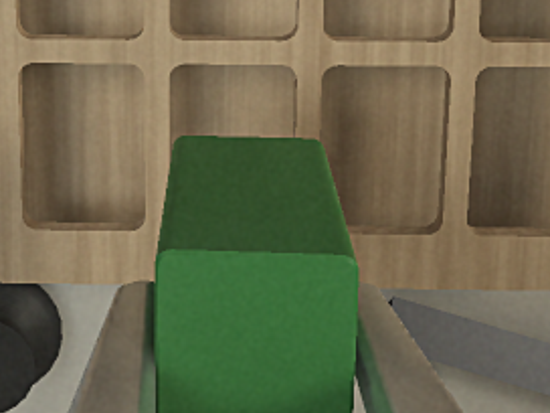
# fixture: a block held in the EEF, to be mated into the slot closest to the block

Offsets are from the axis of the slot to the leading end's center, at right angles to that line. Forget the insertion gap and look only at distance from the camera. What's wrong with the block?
Too close to the camera.

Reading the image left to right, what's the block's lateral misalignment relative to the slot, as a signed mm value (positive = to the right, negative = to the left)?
+1 mm

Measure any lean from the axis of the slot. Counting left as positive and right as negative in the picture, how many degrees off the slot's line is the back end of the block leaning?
2°

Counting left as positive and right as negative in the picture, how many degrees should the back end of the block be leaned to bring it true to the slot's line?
-2°

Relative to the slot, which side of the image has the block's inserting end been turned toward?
Right
